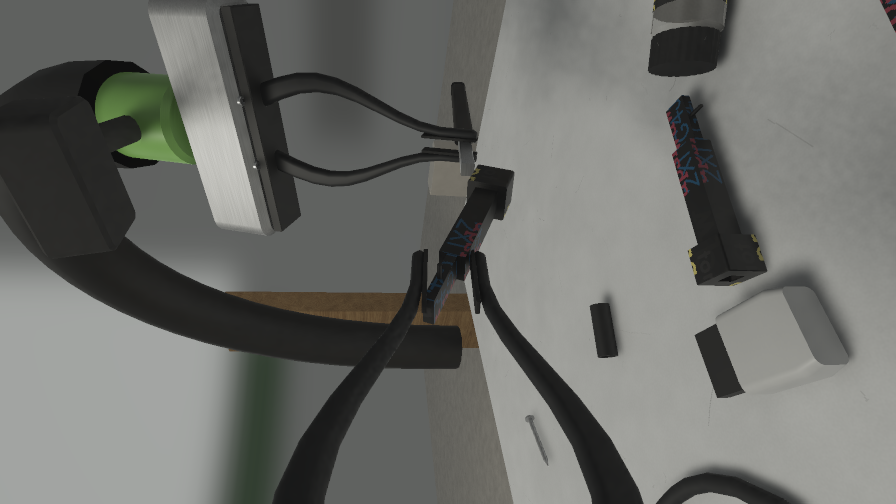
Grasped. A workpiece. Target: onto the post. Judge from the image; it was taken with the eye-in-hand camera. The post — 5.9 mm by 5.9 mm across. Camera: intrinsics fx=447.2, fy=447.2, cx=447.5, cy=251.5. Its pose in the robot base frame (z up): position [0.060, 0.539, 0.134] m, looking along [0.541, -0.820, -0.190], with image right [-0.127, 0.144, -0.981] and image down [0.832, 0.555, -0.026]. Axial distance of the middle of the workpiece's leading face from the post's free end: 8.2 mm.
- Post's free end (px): (467, 169)
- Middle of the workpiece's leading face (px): (494, 183)
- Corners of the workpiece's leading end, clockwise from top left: (477, 163), (515, 170), (510, 203), (475, 196)
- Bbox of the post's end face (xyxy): [460, 163, 475, 176]
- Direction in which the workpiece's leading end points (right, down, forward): [0.33, -0.61, 0.72]
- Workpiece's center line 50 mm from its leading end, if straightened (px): (509, 248)
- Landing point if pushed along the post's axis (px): (492, 176)

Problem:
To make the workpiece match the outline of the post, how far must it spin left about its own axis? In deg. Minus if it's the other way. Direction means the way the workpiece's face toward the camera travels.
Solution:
0

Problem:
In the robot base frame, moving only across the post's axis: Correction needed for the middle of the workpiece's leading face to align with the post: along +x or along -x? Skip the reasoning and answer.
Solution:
-x

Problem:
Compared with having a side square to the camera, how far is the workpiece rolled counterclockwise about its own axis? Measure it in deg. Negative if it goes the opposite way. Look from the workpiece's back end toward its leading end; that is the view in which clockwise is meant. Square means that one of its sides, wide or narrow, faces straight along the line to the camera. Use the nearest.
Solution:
19

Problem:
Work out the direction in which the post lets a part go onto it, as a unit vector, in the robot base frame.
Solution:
[0.00, -0.99, -0.13]

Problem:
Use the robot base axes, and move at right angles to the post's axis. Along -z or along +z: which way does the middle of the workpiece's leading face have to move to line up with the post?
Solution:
+z

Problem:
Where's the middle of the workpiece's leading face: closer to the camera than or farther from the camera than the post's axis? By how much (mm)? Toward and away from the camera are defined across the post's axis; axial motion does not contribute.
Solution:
Farther, 5 mm

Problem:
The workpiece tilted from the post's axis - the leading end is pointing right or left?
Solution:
Right

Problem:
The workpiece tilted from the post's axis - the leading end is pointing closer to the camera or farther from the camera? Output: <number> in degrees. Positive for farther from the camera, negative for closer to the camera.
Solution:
-3

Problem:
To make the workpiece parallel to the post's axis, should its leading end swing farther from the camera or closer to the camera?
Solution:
Farther
